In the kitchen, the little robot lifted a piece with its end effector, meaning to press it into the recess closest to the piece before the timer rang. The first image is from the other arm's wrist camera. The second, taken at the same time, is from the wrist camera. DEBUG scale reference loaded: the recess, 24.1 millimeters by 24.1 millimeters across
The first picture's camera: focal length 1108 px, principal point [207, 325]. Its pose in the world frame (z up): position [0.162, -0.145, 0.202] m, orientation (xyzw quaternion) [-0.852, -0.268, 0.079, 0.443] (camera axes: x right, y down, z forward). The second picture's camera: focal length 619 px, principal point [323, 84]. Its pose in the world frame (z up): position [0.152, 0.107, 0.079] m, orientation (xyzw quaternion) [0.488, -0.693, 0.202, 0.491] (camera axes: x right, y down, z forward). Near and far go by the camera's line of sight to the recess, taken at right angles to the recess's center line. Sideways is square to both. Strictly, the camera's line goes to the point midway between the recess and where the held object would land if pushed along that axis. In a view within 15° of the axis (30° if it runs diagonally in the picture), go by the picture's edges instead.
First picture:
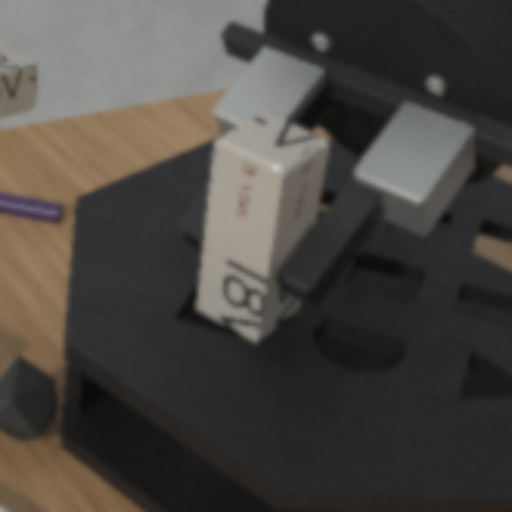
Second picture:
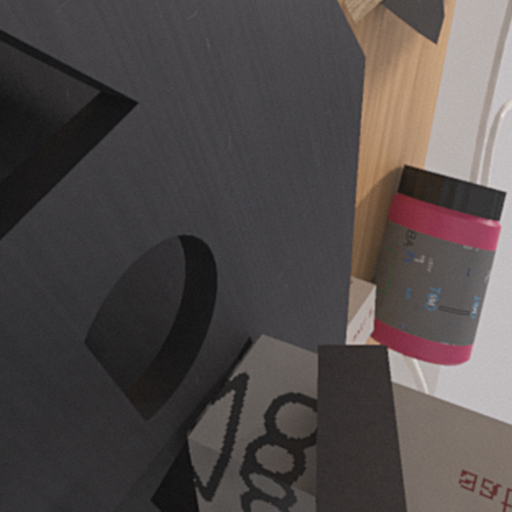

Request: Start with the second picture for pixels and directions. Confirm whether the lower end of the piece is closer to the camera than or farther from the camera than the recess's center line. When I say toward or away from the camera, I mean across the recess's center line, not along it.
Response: closer
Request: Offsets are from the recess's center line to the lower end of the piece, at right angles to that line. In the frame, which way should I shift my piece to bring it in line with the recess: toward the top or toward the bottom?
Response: bottom
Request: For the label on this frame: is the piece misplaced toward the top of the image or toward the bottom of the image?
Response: Top
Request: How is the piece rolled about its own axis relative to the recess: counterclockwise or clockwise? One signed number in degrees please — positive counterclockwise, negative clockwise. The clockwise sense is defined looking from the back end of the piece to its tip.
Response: -17
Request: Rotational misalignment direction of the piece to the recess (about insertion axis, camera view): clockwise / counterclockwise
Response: clockwise
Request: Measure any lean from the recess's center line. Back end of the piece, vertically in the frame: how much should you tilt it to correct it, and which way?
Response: 4°, down
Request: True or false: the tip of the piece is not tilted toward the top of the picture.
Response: True
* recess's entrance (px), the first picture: [233, 306]
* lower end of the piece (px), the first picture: [248, 311]
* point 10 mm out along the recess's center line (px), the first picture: [238, 274]
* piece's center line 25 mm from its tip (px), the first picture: [259, 232]
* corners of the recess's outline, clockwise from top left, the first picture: [205, 270], [290, 295], [264, 344], [174, 318]
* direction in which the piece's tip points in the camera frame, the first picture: [-0.09, 0.76, 0.65]
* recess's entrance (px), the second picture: [225, 444]
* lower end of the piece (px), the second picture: [228, 425]
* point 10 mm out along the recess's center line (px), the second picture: [280, 474]
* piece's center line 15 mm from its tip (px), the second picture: [319, 465]
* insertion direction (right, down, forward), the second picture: [-0.88, -0.20, 0.44]
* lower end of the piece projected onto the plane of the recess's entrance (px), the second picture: [223, 422]
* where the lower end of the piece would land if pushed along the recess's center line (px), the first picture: [247, 313]
